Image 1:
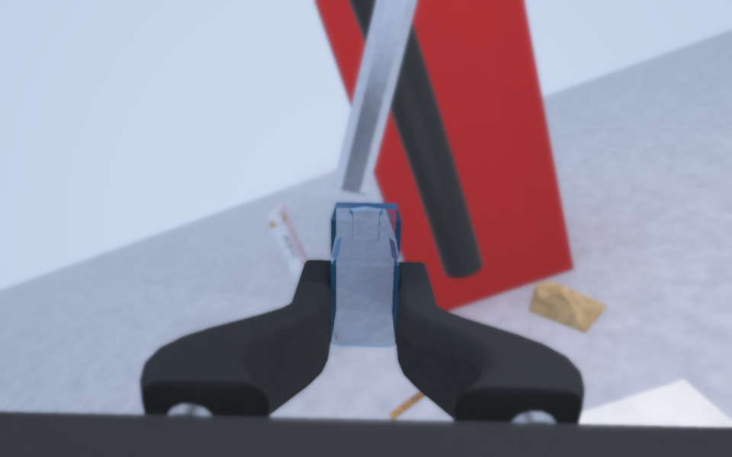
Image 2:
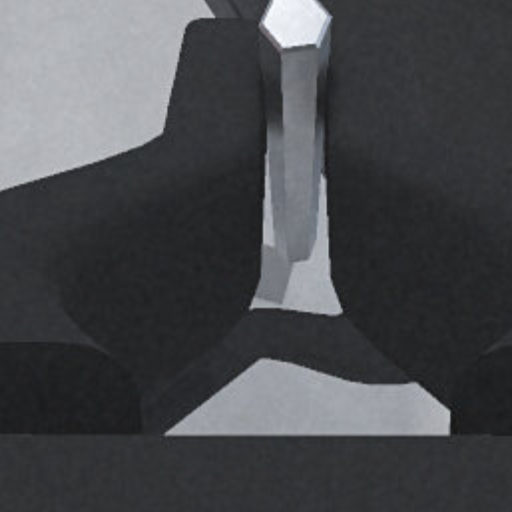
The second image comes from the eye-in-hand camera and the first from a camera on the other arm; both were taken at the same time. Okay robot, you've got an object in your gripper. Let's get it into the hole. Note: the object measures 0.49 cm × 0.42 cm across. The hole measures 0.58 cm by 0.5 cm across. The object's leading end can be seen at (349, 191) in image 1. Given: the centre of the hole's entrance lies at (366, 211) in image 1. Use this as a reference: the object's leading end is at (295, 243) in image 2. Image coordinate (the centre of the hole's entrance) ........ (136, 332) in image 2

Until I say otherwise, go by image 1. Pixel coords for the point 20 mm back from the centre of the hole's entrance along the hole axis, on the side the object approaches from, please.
(368, 97)
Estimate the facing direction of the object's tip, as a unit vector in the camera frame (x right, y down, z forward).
[-0.24, 0.95, 0.21]
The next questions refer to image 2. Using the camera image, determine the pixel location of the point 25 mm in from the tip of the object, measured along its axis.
(295, 184)
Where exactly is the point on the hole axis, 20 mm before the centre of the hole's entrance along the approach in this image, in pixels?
(148, 330)
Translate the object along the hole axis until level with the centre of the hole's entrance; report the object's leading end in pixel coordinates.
(282, 249)
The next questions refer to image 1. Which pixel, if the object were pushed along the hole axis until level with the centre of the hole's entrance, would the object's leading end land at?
(349, 246)
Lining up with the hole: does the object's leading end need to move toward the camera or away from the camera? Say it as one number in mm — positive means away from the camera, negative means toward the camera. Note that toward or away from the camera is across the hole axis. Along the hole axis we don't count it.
+20
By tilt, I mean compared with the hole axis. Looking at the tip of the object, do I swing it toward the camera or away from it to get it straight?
Away
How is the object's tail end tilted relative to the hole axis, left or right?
right
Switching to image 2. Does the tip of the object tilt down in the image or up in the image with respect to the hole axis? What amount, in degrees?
8° down
